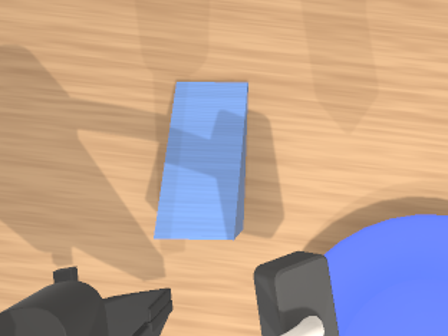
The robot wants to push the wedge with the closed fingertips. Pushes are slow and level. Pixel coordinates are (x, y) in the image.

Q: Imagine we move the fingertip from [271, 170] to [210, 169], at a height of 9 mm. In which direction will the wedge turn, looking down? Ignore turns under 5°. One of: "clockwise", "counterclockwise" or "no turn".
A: counterclockwise
